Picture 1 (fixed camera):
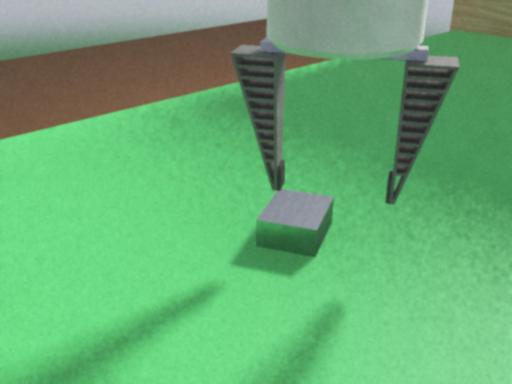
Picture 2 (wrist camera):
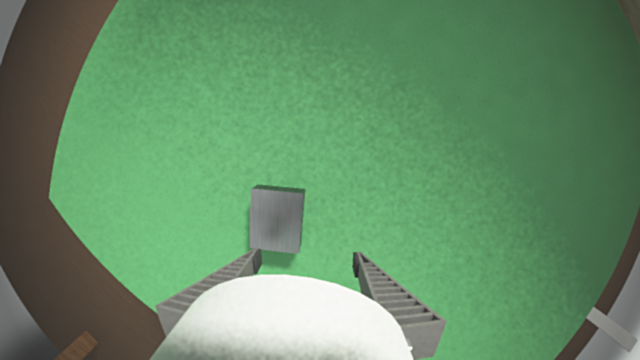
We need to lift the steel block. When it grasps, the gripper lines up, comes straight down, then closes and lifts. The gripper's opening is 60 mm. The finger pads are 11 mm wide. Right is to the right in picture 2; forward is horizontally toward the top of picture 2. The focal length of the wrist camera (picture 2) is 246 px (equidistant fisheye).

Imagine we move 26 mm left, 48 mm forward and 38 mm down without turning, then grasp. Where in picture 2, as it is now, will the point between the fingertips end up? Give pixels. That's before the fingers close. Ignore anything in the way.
[275, 177]

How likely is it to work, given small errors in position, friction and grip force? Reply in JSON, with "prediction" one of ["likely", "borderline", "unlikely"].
{"prediction": "unlikely"}

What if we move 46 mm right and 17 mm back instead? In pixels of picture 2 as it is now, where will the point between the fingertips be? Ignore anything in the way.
[374, 279]

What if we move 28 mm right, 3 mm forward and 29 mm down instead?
[346, 238]
